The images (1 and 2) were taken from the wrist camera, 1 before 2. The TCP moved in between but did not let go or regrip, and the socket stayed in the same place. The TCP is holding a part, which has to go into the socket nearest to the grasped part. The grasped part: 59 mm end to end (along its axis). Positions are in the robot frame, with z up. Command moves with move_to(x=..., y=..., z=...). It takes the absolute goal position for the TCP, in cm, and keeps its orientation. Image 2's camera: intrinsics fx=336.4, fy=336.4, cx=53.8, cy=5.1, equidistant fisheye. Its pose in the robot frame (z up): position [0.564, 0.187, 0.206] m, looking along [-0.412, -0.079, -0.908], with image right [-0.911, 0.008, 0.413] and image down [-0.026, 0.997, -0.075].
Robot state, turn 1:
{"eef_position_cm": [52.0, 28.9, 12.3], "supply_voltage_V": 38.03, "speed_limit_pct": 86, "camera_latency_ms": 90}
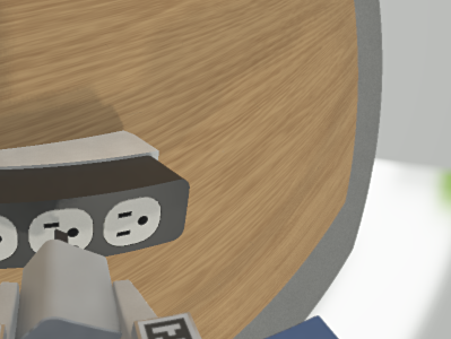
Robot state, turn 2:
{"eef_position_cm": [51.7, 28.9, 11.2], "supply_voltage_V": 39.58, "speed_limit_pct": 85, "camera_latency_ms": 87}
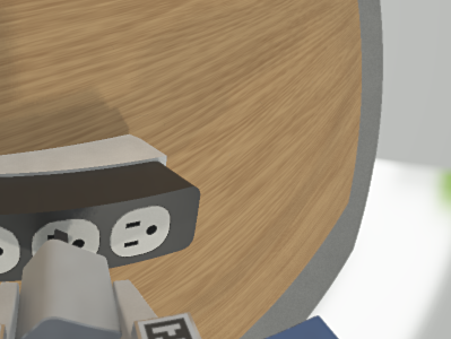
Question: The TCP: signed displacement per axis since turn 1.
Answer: [-0.3, 0.0, -1.1]
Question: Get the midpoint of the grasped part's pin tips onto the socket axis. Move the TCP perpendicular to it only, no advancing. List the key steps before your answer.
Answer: Now at [51.7, 28.9, 11.2]
Move by [-0.2, 0.4, 0.1]
x: 51.7 - 0.2 = 51.5
y: 28.9 + 0.4 = 29.3
z: 11.2 + 0.1 = 11.3
=> move_to(x=51.5, y=29.3, z=11.3)
